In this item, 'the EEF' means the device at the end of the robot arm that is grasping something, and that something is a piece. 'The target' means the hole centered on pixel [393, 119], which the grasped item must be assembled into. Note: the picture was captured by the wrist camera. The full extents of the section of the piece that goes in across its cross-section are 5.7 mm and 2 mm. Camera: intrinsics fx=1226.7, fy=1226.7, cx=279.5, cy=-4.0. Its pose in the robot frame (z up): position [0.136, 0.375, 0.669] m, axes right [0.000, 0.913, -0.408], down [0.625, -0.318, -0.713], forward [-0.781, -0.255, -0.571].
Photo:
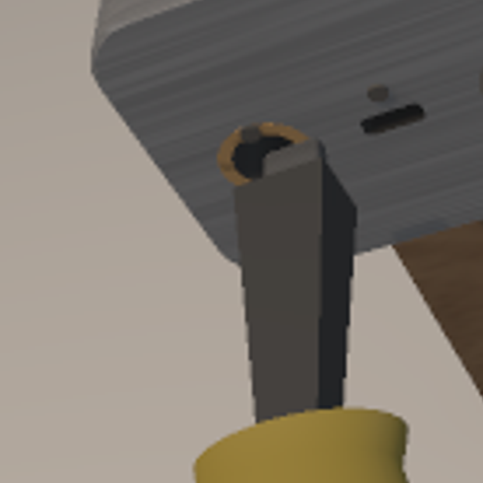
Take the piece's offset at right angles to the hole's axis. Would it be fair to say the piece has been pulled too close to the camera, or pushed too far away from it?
pulled
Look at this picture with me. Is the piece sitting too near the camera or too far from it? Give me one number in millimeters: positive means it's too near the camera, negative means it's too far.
+2.0 mm
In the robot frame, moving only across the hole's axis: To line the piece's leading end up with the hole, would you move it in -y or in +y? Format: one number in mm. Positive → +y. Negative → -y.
+8.1
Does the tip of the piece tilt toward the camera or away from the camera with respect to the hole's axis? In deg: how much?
0.0°
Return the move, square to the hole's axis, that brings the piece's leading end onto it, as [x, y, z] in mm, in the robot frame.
[0.0, 8.1, -5.0]
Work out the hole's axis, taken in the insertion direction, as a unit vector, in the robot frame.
[-1.00, 0.00, 0.00]
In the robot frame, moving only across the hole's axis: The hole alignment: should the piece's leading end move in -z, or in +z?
-z
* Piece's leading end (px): x=295, y=152
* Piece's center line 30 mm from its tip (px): x=299, y=452
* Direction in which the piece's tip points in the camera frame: [0.00, -0.62, 0.78]
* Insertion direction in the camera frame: [0.00, -0.62, 0.78]
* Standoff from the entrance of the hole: 5.5 mm
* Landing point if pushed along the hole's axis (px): x=294, y=110
